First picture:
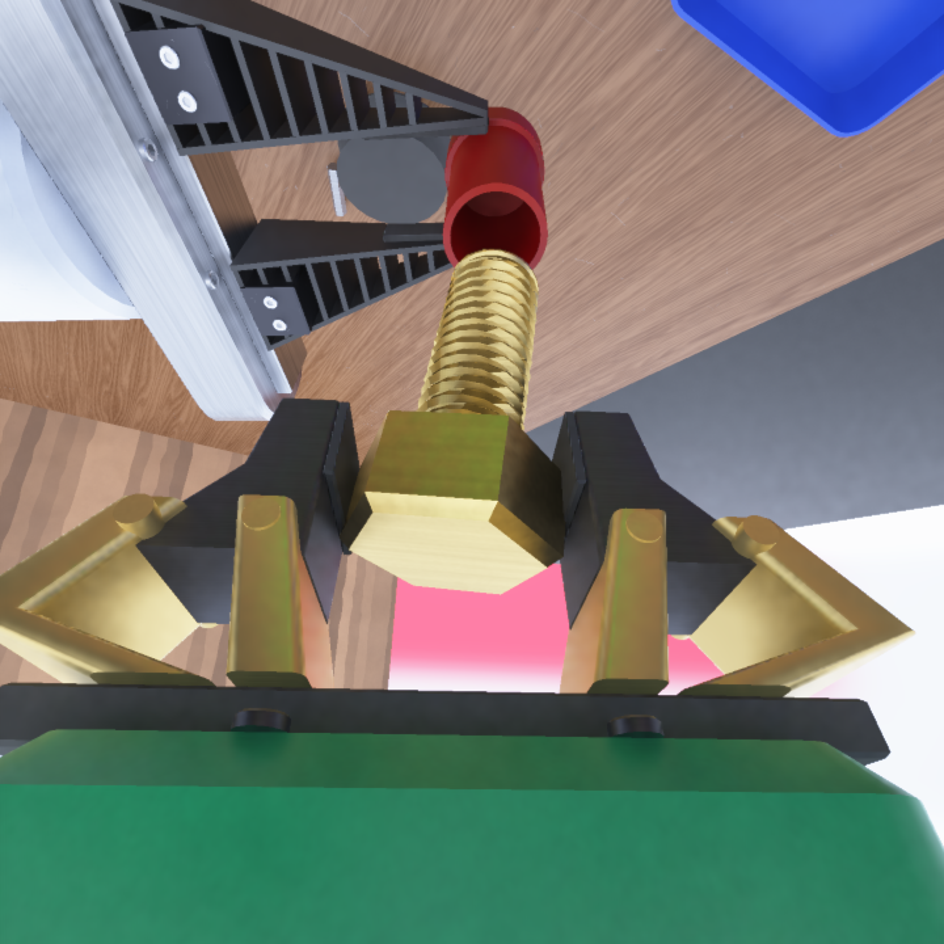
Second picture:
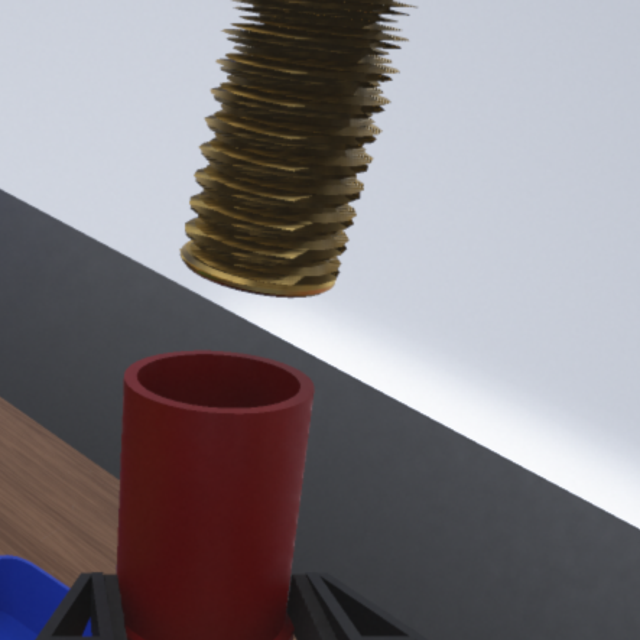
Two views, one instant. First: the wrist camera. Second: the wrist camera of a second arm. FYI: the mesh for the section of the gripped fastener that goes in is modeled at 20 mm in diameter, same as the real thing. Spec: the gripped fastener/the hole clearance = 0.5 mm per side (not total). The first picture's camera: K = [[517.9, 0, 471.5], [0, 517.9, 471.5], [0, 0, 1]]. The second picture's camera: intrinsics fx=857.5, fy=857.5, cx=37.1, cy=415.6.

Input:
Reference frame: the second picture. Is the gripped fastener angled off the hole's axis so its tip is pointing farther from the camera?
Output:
Yes

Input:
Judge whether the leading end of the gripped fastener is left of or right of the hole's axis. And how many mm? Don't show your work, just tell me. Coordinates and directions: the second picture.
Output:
Right, 3.6 mm

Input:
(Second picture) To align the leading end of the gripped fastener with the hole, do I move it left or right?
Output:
Left

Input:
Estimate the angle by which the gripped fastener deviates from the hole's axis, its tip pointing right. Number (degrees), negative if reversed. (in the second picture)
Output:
-8
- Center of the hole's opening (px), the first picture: (495, 238)
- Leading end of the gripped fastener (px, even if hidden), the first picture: (494, 287)
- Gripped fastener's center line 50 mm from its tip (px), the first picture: (459, 477)
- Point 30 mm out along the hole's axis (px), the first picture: (495, 313)
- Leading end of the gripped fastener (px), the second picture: (255, 270)
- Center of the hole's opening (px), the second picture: (217, 378)
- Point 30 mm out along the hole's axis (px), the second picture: (237, 139)
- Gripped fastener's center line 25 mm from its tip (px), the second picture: (308, 55)
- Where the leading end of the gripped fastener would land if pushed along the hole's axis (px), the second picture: (245, 379)
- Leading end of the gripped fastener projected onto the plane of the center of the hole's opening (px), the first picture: (494, 253)

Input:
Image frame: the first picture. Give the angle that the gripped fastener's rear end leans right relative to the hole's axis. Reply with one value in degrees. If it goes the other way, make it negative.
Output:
-7

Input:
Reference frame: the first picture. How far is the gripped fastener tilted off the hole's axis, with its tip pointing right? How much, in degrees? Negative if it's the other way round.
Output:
7
